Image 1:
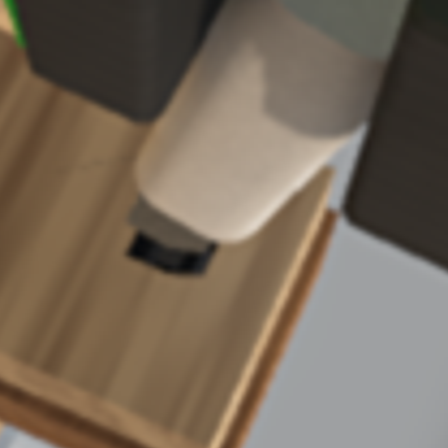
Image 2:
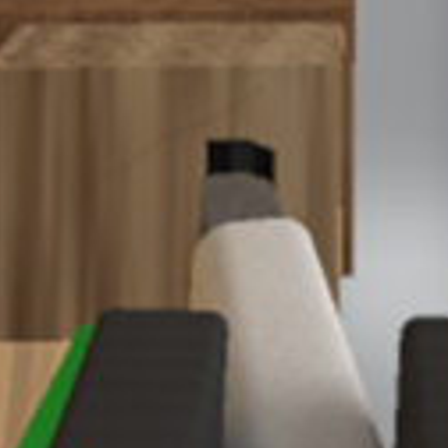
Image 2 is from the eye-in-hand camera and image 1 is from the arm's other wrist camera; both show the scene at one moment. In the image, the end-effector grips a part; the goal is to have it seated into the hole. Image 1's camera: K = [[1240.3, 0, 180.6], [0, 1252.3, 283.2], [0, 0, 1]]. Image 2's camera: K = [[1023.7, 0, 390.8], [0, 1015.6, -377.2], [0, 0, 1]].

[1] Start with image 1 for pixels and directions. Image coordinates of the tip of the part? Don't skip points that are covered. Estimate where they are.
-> (181, 205)
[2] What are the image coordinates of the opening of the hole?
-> (179, 233)
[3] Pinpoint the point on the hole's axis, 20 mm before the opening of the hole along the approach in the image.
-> (179, 142)
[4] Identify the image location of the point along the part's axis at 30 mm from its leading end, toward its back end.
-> (277, 78)
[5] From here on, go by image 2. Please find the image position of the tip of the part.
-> (234, 211)
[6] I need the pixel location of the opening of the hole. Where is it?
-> (240, 177)
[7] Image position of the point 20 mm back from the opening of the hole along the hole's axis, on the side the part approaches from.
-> (216, 292)
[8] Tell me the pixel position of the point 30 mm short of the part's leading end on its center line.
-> (283, 425)
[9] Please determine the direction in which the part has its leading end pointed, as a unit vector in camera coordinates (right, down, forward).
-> [-0.27, 0.03, 0.96]
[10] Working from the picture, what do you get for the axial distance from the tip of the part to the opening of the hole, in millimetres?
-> 6.9 mm
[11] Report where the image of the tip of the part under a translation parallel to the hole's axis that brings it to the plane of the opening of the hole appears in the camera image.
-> (241, 177)
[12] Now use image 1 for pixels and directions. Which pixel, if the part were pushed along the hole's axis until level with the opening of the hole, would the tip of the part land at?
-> (181, 233)
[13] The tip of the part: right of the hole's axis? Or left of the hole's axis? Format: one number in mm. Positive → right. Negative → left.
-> 0.1
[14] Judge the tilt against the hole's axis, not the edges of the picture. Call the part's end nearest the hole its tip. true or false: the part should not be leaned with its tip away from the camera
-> true
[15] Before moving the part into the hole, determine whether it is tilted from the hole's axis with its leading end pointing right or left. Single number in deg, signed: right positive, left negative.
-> -12
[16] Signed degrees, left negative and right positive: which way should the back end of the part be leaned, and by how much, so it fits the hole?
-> -12°
